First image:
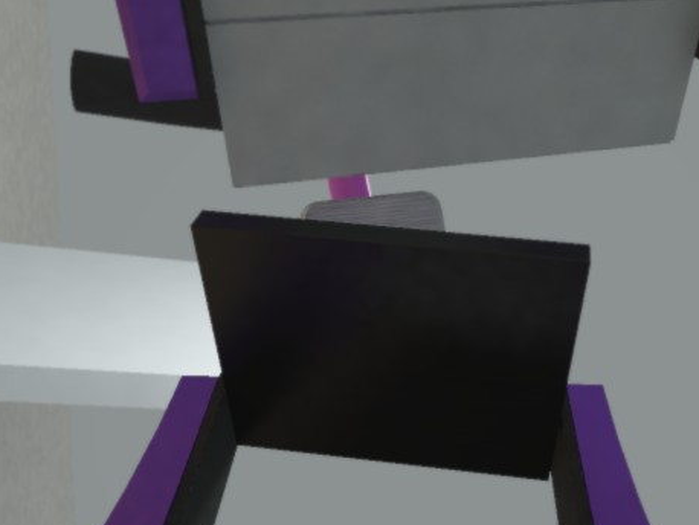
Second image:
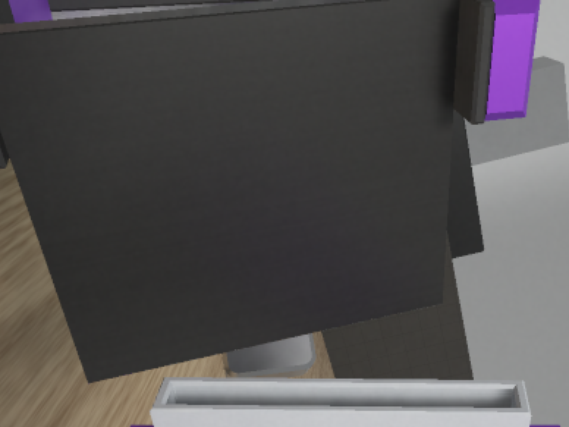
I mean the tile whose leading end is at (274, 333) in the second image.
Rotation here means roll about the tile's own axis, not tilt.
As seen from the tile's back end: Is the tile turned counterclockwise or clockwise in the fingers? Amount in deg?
Counterclockwise, 7°
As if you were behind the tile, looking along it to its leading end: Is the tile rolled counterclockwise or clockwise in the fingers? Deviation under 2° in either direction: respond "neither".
Counterclockwise
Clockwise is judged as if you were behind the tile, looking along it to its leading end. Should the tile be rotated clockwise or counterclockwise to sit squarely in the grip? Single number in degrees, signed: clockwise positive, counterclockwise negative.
7
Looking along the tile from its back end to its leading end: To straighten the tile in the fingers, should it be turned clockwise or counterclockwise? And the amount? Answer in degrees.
Clockwise, 7°
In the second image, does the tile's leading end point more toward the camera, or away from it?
Away
